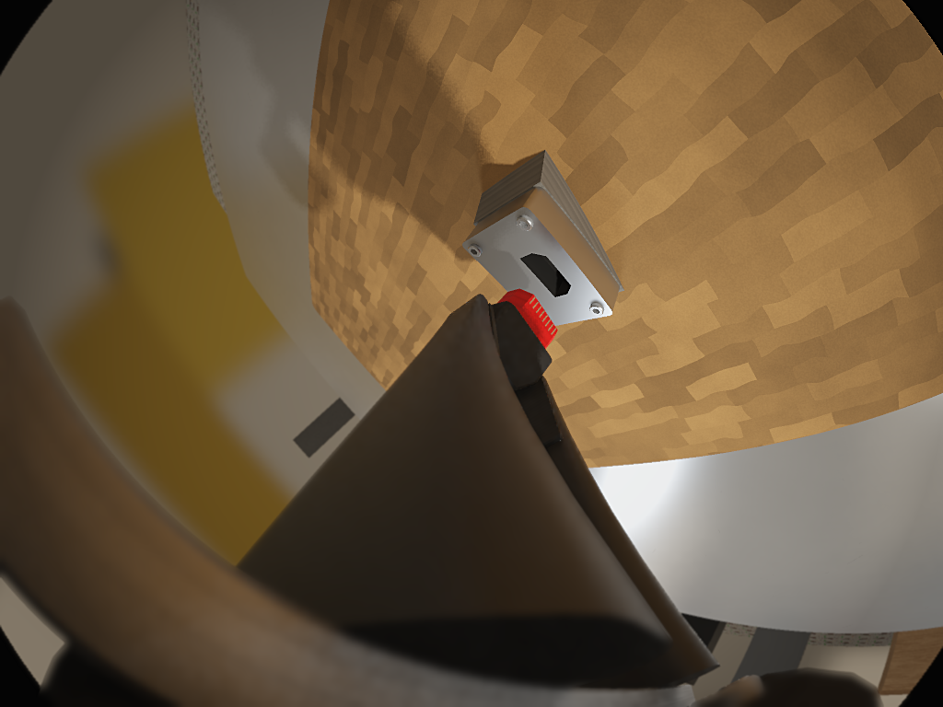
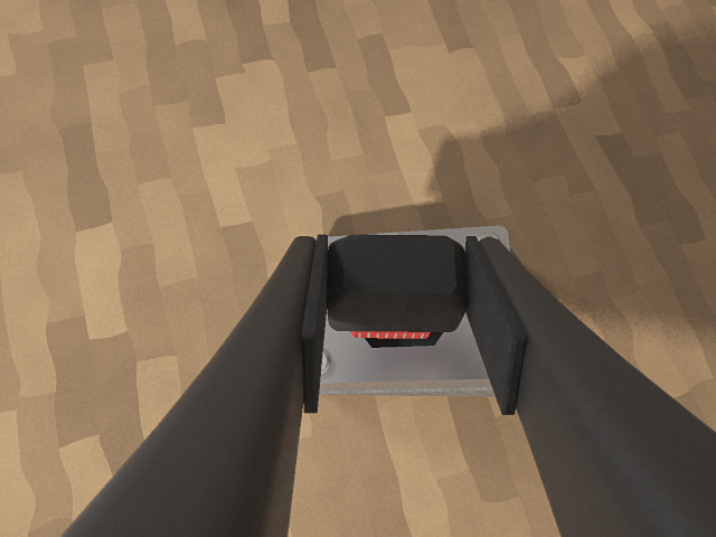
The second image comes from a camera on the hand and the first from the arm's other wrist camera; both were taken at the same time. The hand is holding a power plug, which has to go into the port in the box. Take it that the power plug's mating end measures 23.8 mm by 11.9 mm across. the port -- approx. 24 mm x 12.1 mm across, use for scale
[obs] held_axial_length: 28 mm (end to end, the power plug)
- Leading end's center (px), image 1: (535, 314)
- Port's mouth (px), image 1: (548, 274)
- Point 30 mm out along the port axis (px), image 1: (519, 331)
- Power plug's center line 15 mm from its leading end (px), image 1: (512, 341)
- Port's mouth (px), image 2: (402, 324)
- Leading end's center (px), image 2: (389, 314)
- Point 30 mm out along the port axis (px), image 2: (390, 292)
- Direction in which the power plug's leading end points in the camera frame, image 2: [-0.01, 0.42, 0.91]
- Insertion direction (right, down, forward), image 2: [0.16, 0.34, 0.93]
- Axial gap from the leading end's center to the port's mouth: 21 mm
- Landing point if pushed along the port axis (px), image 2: (398, 335)
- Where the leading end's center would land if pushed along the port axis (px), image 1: (554, 275)

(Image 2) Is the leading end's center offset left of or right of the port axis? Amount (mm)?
1 mm left

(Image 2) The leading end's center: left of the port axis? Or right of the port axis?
Left

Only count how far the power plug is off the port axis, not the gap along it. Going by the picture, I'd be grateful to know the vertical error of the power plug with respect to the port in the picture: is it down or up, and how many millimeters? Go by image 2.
Down, 3 mm

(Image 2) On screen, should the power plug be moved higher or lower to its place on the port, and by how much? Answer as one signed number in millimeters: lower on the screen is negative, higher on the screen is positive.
+3 mm

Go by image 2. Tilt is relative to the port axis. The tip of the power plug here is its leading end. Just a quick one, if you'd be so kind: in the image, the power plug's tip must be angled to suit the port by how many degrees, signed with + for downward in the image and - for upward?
-5°

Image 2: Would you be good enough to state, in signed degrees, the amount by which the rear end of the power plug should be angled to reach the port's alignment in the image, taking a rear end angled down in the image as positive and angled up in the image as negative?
+5°

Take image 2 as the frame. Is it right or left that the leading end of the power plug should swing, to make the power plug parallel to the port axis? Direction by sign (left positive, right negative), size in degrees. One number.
-10

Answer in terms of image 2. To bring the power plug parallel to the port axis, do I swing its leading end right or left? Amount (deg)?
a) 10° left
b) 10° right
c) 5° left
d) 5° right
b

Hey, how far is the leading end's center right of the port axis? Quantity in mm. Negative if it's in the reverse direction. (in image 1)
2

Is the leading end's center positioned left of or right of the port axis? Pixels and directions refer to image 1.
Right
